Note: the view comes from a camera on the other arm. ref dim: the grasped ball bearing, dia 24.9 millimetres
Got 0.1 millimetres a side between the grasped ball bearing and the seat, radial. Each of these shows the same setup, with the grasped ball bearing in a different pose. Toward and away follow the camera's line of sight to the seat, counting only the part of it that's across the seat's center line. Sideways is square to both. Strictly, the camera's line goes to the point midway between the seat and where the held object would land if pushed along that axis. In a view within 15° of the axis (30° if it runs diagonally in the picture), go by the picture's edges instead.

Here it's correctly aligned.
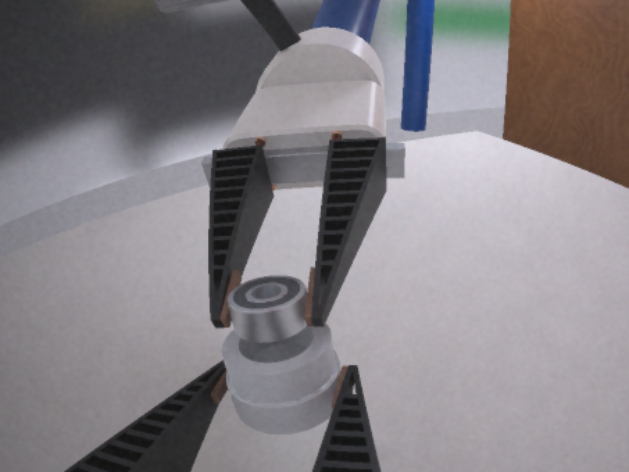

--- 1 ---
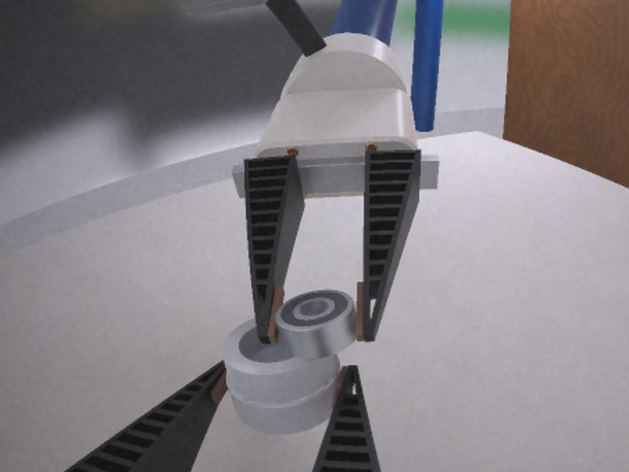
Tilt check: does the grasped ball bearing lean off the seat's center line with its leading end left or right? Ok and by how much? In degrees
Right, 5°

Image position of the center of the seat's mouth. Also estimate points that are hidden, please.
[275, 339]

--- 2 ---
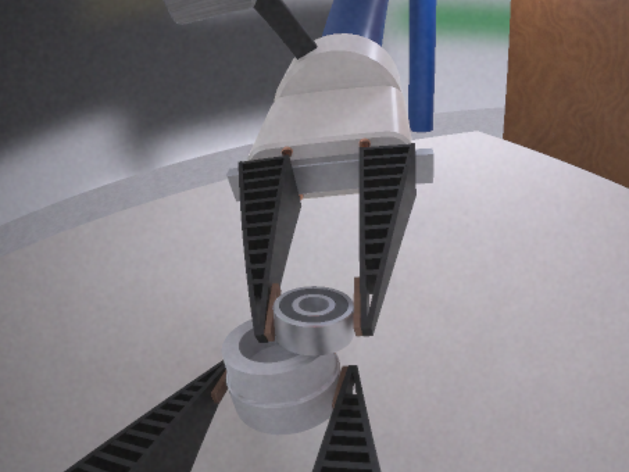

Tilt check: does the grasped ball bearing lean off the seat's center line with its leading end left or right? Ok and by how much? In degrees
Left, 6°

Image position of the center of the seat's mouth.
[275, 339]

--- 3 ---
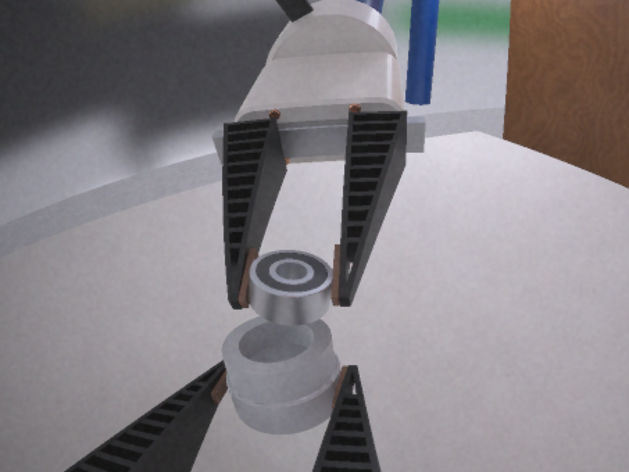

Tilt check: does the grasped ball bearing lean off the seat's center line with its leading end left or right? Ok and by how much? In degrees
Left, 10°

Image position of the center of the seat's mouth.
[275, 339]

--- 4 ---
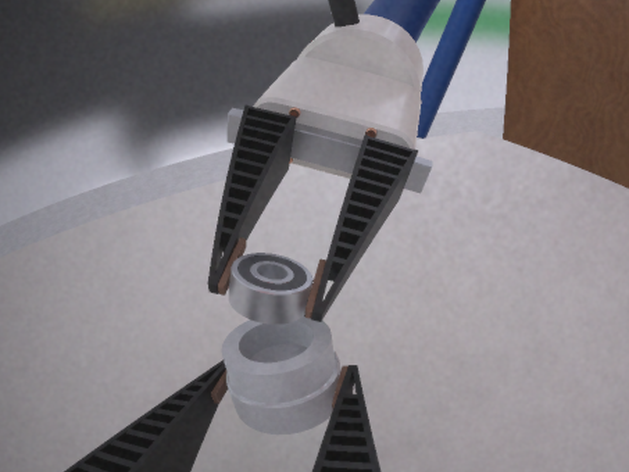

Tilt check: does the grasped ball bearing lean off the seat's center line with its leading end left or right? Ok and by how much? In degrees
Left, 17°

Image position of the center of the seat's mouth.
[275, 339]

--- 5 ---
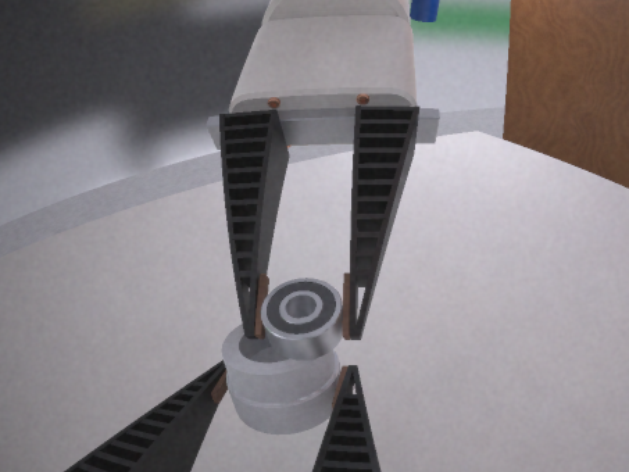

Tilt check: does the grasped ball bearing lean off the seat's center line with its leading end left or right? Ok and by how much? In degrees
Right, 4°

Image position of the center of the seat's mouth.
[275, 339]
